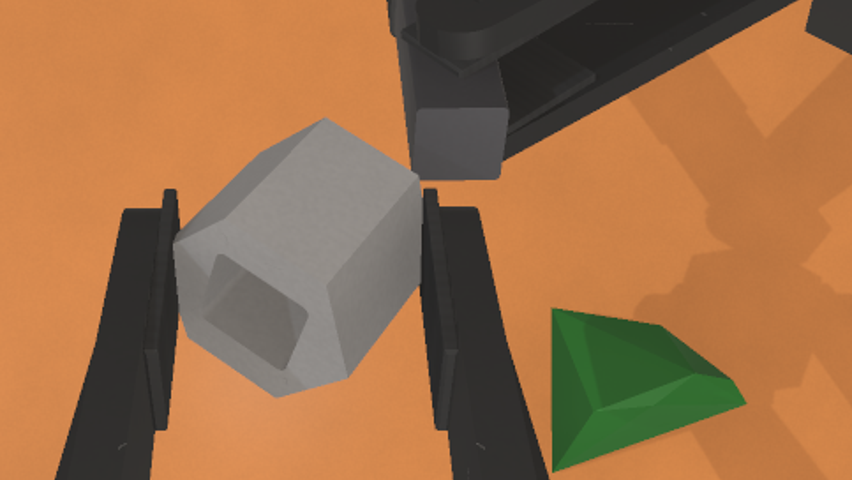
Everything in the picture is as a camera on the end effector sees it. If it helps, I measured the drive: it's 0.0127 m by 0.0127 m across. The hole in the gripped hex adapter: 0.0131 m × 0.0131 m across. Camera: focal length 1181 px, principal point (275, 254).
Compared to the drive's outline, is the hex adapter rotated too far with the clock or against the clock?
with

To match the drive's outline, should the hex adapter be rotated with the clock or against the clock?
against

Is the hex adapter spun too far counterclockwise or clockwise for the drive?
Clockwise

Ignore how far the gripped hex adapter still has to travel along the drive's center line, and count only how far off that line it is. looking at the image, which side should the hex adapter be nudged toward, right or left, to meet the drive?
right

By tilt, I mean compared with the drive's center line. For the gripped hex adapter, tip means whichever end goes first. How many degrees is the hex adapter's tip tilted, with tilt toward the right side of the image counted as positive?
30°
